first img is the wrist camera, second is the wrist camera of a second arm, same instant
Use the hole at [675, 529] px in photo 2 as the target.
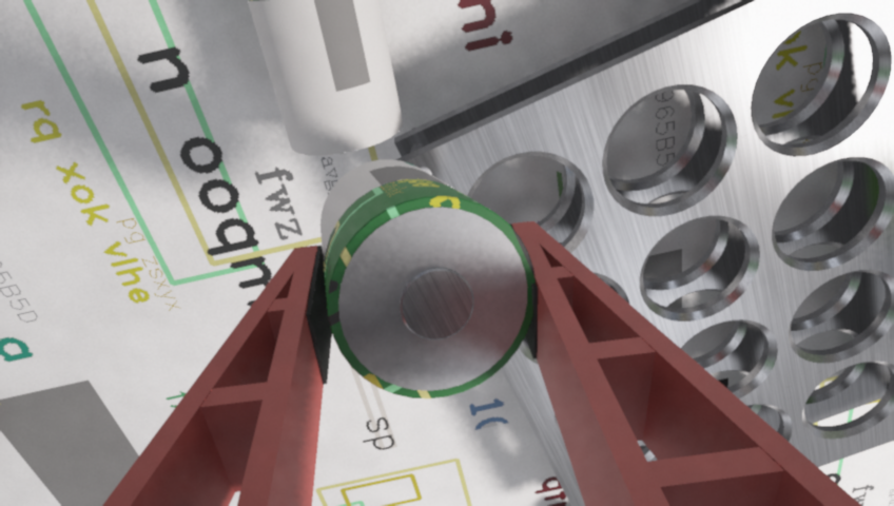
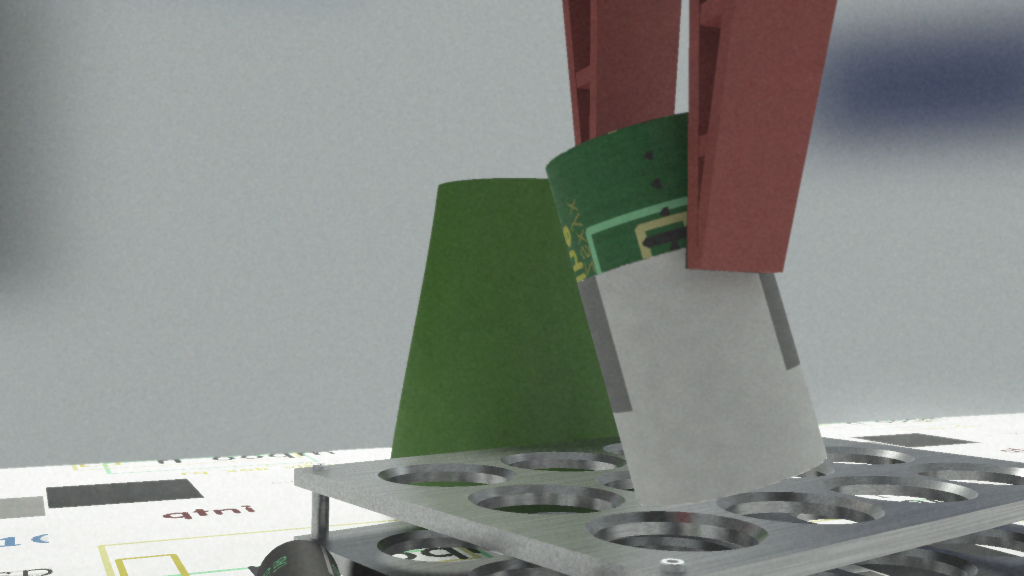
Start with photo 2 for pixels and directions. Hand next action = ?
Swing the grasped battery's back end 16 degrees right, pivoting on its tip. Shift the grasped battery 10.4 mm left and 39.5 mm away from the camera. Then push it straight in.
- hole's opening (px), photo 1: x=528, y=215
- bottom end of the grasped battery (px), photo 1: x=387, y=225
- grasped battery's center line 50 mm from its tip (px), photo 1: x=423, y=282
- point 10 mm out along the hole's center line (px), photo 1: x=536, y=231
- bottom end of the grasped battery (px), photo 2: x=731, y=479
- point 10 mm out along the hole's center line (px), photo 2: x=675, y=482
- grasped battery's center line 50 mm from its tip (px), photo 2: x=652, y=201
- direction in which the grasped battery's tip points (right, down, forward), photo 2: [0.26, 0.96, -0.07]
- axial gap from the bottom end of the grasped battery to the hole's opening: 17.5 mm
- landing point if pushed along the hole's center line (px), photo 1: x=386, y=197
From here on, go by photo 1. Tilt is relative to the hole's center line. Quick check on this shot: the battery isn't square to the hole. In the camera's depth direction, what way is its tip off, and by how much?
Away from the camera, 12°
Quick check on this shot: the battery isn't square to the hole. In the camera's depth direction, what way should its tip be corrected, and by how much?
Toward the camera, 12°
